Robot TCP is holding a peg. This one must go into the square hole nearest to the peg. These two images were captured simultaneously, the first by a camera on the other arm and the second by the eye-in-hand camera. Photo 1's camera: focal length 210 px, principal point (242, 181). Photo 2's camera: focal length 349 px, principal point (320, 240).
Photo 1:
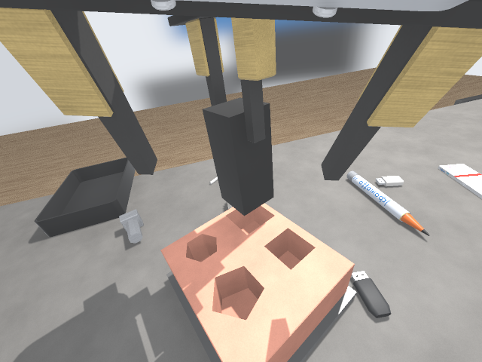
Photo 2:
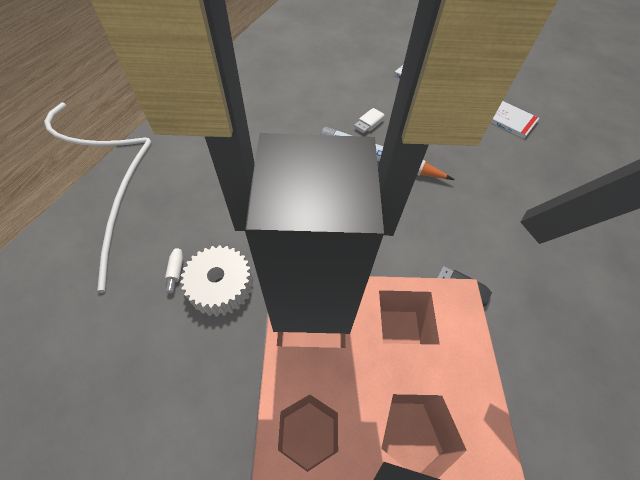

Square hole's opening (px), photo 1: (249, 215)
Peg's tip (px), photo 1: (247, 197)
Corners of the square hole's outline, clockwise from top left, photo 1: (225, 215), (251, 199), (275, 215), (247, 235)
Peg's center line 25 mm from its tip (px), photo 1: (244, 178)
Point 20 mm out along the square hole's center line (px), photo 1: (248, 202)
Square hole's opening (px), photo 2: (312, 313)
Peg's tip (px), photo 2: (312, 296)
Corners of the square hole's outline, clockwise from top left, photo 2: (281, 282), (344, 284), (345, 347), (276, 346)
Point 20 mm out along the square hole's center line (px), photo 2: (312, 301)
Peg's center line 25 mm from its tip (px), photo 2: (313, 276)
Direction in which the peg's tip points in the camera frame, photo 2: [-0.03, 0.53, 0.85]
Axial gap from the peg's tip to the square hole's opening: 26.5 mm
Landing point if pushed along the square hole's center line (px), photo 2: (312, 313)
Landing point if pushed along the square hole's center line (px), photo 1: (249, 215)
